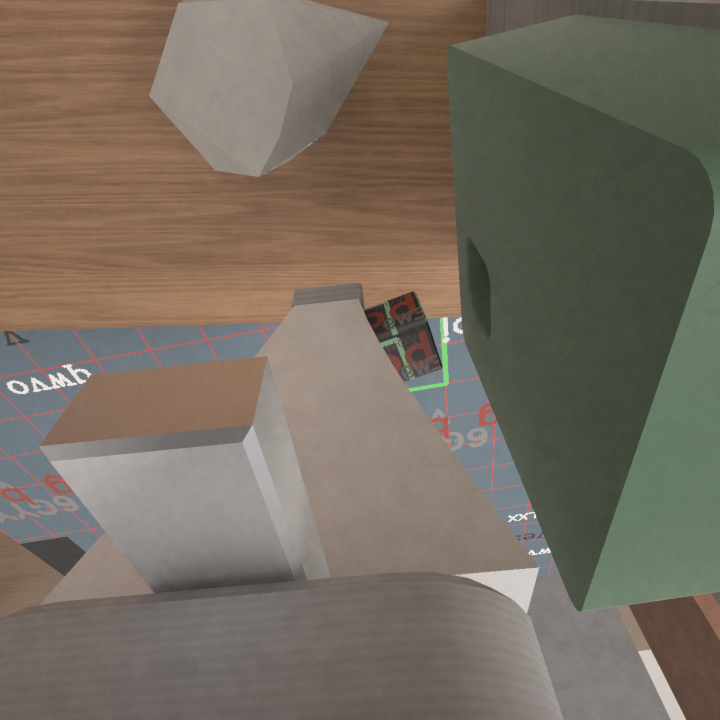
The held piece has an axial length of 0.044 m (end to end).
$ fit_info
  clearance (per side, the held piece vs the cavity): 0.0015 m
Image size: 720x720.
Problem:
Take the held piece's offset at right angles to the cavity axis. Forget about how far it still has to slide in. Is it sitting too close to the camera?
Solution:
No

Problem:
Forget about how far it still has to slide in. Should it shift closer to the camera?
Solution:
Yes

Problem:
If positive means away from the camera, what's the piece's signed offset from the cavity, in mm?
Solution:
+5 mm

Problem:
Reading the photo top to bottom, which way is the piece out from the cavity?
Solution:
Toward the bottom

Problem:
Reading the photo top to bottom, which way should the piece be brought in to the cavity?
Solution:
Toward the top

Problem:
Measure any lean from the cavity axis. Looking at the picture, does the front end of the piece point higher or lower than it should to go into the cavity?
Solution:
higher

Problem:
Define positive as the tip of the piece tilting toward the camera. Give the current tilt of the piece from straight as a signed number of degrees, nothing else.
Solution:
3.2

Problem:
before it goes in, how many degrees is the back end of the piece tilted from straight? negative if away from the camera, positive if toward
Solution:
-3.2°

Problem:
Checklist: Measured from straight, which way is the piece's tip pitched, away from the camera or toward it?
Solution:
The tip is pitched 3.2° toward the camera.
